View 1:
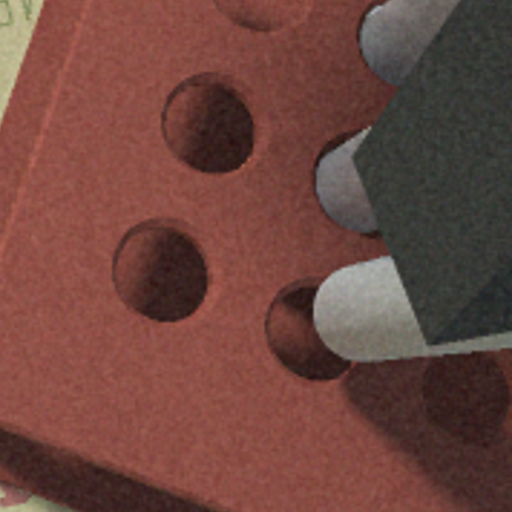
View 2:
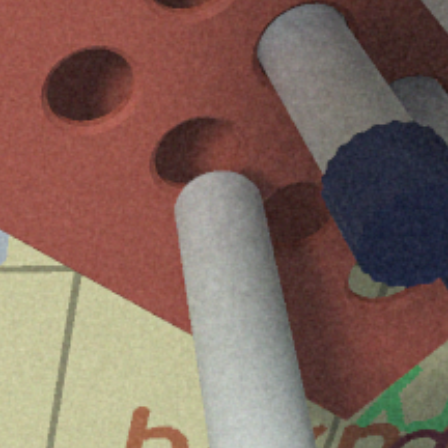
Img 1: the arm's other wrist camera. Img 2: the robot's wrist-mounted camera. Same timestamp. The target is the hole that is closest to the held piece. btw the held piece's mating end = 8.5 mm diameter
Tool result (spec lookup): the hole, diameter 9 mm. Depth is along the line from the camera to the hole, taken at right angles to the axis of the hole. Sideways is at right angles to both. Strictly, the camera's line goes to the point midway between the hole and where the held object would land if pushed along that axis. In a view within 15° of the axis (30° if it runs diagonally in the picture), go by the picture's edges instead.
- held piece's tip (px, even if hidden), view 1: [358, 313]
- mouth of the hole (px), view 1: [320, 331]
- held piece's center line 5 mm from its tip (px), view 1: [379, 310]
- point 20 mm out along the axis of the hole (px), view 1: [424, 289]
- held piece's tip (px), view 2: [216, 200]
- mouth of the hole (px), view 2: [198, 157]
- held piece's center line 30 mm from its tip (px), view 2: [256, 419]
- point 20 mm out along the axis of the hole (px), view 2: [247, 268]
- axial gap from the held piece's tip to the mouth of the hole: 8.4 mm
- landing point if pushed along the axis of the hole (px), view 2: [197, 156]
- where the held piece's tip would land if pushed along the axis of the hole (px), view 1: [317, 330]
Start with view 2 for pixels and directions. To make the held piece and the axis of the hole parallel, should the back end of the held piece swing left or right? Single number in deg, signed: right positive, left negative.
8.1
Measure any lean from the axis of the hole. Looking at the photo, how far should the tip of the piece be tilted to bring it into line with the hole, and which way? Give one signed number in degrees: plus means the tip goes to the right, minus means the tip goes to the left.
-8.1°
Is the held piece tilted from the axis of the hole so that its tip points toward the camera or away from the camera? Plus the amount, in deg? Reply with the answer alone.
toward, 2.1°
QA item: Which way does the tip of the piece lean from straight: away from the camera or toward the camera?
The tip leans 2.1° toward the camera.
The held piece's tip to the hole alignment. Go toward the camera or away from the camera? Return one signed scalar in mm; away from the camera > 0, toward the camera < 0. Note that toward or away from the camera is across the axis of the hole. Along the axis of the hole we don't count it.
0.2
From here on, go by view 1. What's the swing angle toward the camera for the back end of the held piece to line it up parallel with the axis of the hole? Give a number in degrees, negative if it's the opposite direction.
-6.9
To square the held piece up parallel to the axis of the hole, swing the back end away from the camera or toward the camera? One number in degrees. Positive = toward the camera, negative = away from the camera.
-6.9
